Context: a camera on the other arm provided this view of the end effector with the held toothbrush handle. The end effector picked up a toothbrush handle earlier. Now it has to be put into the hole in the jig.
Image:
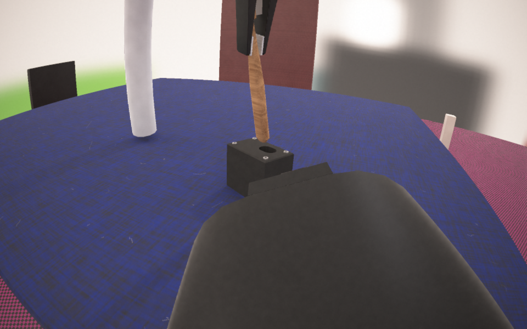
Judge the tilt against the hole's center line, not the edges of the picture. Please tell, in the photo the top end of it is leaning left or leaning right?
left
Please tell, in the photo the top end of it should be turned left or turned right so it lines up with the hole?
right
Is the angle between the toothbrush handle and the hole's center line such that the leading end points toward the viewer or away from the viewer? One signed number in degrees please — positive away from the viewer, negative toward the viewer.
13
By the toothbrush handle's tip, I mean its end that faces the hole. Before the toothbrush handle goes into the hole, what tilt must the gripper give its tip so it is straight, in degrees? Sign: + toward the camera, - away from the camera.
+13°
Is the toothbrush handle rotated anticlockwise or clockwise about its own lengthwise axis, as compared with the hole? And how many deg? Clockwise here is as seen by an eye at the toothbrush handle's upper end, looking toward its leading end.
Can't tell exactly from this view: probably between 13 degrees clockwise and 19 degrees anticlockwise. A closer look or another angle would help.
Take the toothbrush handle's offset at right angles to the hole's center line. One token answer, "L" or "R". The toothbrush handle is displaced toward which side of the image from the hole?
L
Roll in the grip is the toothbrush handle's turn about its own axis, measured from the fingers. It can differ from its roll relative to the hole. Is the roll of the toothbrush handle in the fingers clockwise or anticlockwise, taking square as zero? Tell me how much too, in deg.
Can't tell exactly from this view: somewhere between 2 degrees clockwise and 30 degrees anticlockwise. I'd look again from closer, or from another side.
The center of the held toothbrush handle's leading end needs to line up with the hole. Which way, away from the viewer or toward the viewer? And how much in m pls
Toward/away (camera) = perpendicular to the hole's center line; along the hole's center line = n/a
Hard to tell from this view: somewhere between 0.0030 m away and 0.0150 m away. A closer look or another angle would help.
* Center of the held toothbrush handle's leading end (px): (263, 140)
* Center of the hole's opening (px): (267, 149)
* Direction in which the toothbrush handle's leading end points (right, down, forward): [0.09, 0.79, 0.60]
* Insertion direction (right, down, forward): [-0.06, 0.91, 0.41]
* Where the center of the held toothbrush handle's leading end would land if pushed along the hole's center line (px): (262, 151)
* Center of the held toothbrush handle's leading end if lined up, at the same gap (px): (268, 138)
